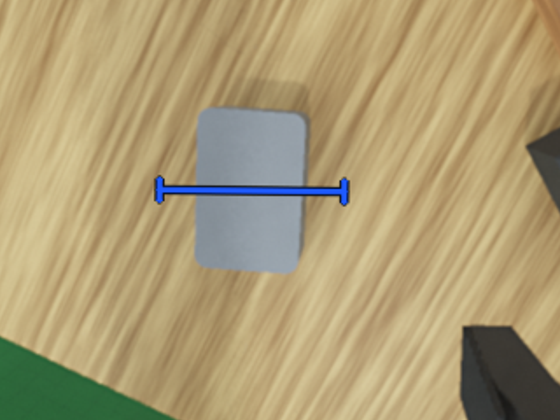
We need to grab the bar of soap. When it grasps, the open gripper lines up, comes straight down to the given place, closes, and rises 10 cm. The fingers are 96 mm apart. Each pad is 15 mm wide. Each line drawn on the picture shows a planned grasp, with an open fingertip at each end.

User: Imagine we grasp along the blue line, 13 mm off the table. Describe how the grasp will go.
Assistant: It's held firmly, and lifts cleanly.
